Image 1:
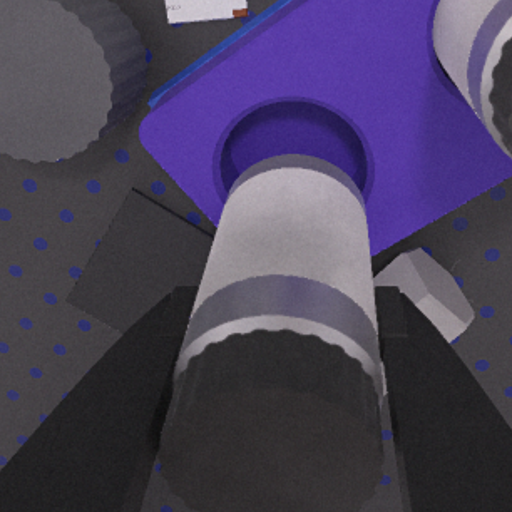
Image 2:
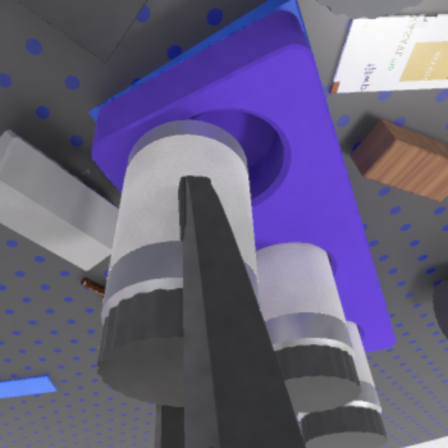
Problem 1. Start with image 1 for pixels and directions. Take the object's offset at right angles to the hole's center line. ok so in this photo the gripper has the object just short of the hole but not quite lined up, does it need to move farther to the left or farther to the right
farther to the left
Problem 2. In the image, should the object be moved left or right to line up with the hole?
Left
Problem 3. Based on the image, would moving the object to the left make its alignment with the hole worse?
No
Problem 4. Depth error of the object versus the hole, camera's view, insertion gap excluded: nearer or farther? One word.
farther
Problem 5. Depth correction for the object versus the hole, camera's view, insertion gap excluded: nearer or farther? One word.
nearer
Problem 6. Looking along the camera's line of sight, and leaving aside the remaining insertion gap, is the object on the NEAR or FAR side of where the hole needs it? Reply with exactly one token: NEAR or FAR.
FAR
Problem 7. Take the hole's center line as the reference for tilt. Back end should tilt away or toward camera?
toward
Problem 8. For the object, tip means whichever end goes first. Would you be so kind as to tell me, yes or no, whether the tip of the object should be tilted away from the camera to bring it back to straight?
Yes
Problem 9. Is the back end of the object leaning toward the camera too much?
No
